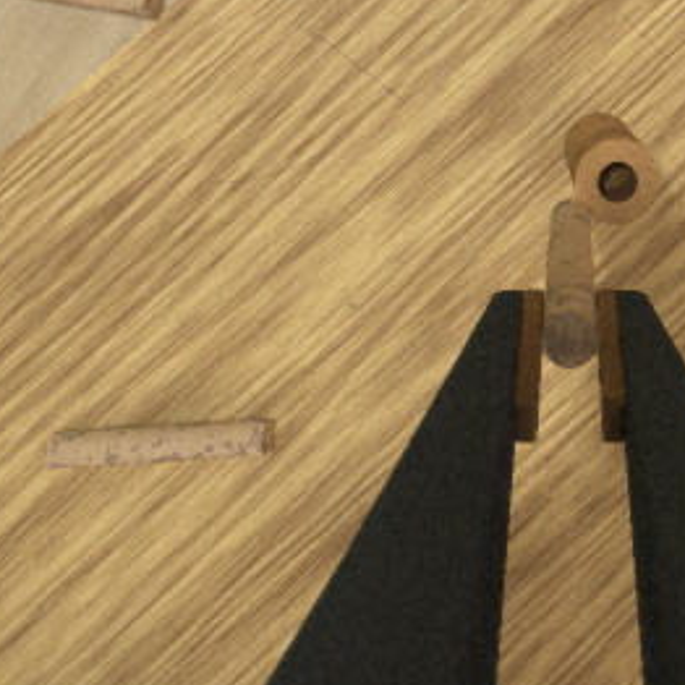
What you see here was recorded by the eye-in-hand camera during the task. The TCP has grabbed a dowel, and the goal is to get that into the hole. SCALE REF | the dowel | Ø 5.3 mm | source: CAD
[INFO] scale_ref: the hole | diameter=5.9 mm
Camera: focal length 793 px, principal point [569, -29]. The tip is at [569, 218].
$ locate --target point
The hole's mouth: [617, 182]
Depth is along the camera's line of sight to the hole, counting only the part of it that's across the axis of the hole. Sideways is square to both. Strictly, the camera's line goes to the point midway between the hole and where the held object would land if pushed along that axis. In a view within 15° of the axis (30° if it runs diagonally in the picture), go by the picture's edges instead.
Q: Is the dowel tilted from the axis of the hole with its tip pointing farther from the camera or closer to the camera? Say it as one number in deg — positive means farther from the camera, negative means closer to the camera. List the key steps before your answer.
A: Tip at [569, 218]
30 mm back along its center line: [569, 320]
If it were straight, that would be at [592, 309]
The difference has a component of 1.4 px farther from the camera
At about 10.31 px/mm, that's 1.4 / 10.31 = 0.1 mm
Its tail end leans asin(0.1 / 30) = 0° that way
Answer: 0

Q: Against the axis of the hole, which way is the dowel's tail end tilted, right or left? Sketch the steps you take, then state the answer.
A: Tip at [569, 218]
30 mm back along its center line: [569, 320]
If it were straight, that would be at [592, 309]
The difference has a component of 25.3 px left
At about 10.44 px/mm, that's 25.3 / 10.44 = 2.4 mm
Its tail end leans asin(2.4 / 30) = 5° that way, so its tip points right
Answer: Left

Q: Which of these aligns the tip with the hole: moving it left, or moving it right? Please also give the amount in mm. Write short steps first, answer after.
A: Tip at [569, 218], hole at [617, 182]
Gap along the axis ≈ 7.8 mm
Pushed straight in, it lands at [565, 202]
Its miss has a component of 55.6 px left
Scale that way ≈ 6.94 px/mm
Offset = 55.6 / 6.94 = 8.0 mm
Answer: 8.0 mm right
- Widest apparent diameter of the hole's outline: 41 px
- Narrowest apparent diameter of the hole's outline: 40 px
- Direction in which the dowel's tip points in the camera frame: [0.00, -0.02, 1.00]
